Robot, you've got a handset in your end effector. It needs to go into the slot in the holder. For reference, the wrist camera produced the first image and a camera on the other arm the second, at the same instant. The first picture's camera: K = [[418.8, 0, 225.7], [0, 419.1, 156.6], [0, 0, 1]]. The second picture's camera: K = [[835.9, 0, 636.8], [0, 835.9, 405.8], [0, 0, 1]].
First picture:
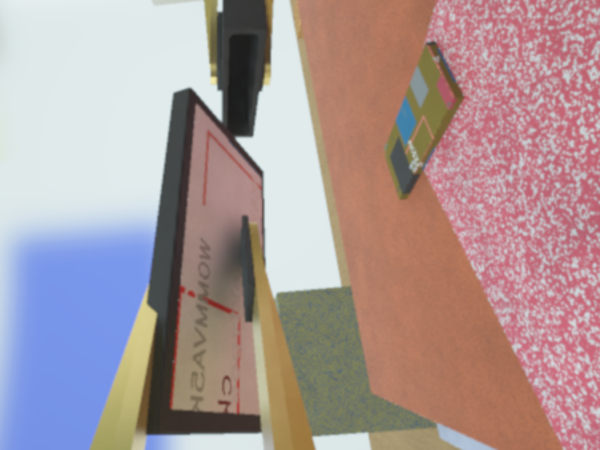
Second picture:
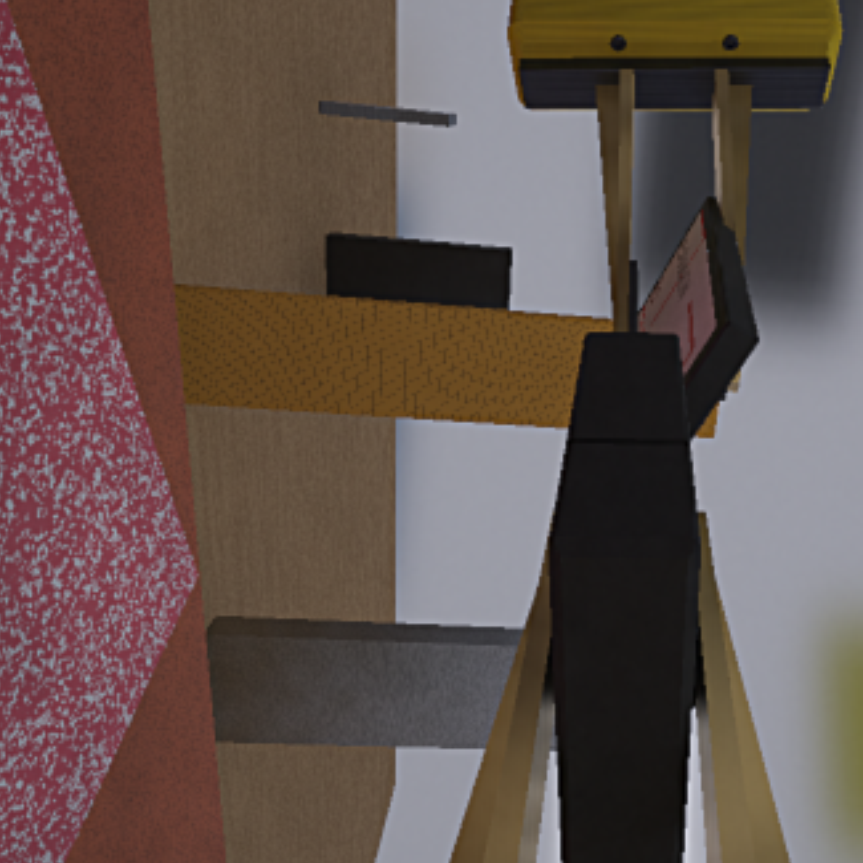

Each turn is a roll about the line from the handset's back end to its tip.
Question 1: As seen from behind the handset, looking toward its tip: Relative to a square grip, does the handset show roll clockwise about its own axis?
no
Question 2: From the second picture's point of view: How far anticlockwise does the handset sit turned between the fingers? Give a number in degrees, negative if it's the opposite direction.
-29
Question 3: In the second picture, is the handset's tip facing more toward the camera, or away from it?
toward
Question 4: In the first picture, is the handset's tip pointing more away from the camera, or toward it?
away
